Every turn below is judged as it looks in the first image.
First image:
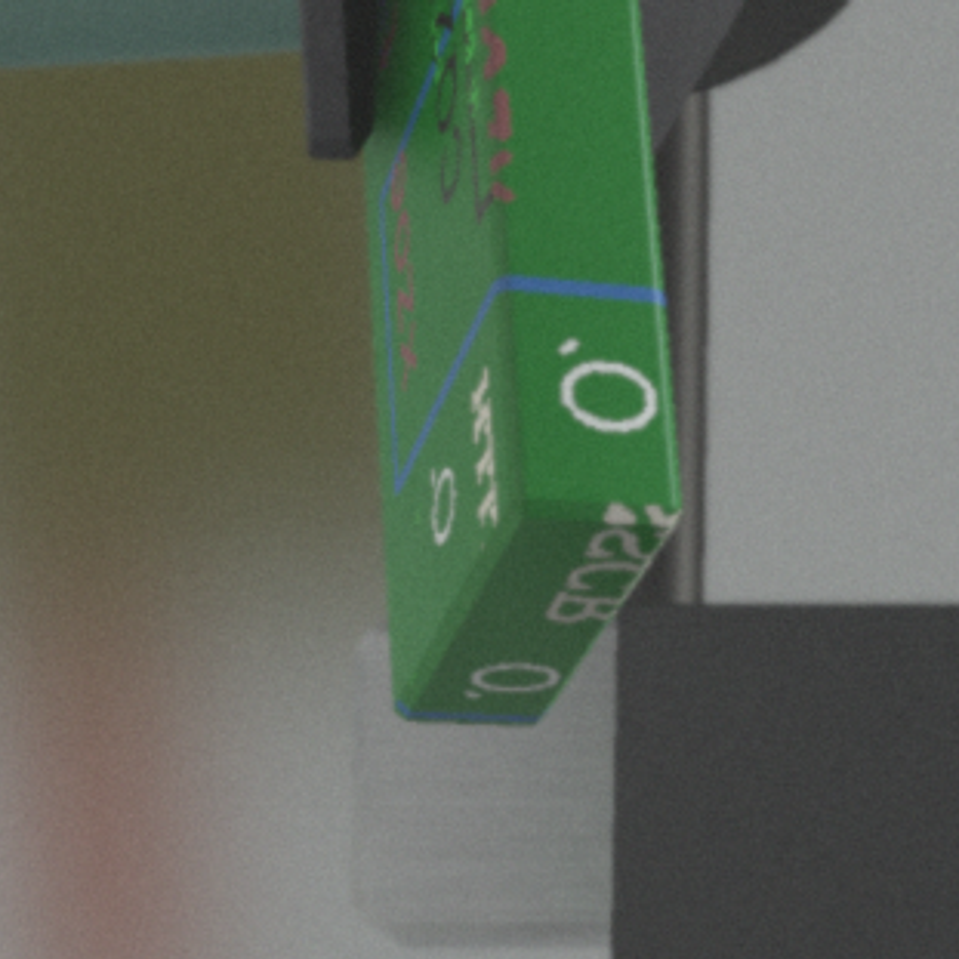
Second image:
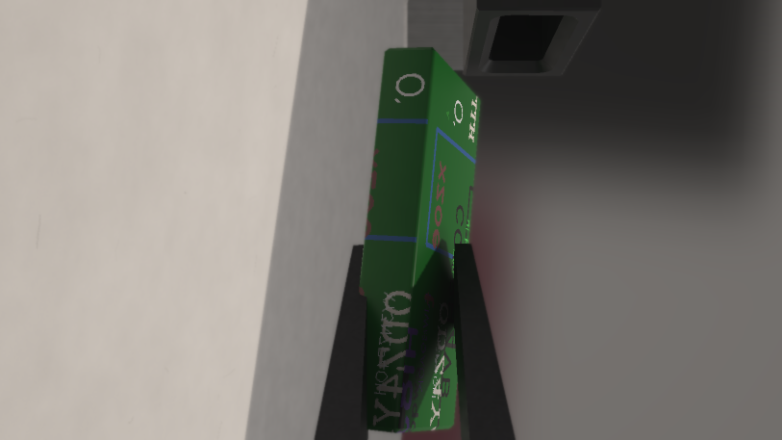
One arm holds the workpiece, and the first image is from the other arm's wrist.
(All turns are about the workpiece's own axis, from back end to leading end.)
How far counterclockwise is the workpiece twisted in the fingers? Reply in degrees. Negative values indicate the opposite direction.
-19
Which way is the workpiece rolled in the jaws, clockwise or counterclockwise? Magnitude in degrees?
Clockwise, 19°
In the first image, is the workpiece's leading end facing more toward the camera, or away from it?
Toward
